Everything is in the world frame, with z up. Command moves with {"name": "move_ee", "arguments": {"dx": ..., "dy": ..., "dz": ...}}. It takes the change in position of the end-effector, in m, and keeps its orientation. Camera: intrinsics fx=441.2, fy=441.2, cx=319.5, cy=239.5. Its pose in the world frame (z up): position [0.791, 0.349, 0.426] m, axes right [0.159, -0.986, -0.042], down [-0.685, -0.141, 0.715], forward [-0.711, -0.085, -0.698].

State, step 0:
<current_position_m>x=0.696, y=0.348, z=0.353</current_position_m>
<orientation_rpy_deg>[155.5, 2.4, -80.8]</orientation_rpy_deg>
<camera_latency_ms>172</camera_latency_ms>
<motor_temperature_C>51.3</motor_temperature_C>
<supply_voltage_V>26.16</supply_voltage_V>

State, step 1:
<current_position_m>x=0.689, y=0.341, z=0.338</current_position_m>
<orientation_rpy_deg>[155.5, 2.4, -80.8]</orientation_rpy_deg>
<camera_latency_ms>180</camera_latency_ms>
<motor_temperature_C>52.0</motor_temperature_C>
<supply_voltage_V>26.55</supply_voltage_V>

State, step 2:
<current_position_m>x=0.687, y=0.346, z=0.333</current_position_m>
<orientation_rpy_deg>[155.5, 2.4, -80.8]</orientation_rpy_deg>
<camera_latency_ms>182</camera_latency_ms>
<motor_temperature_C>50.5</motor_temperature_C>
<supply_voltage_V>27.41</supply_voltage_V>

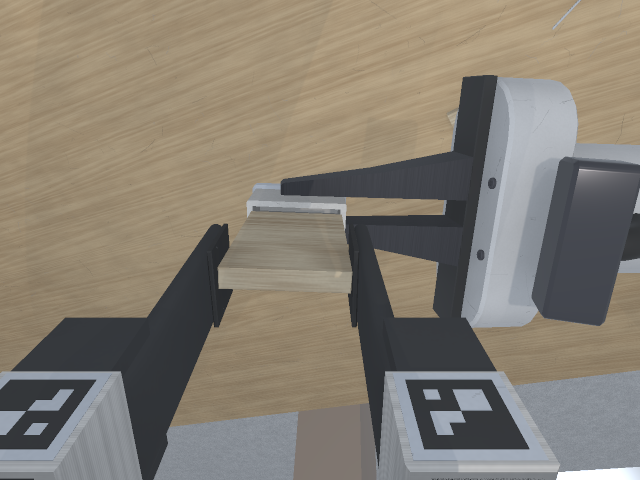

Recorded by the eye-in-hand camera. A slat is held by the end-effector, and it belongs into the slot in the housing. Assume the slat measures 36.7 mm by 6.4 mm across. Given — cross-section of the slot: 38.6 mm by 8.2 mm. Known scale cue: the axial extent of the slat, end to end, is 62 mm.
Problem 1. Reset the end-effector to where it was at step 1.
{"name": "move_ee", "arguments": {"dx": 0.002, "dy": -0.005, "dz": 0.005}}

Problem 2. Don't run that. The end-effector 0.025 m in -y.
{"name": "move_ee", "arguments": {"dx": 0.000, "dy": -0.025, "dz": 0.000}}

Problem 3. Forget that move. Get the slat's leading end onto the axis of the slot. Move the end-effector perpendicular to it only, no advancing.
{"name": "move_ee", "arguments": {"dx": -0.002, "dy": 0.000, "dz": 0.001}}
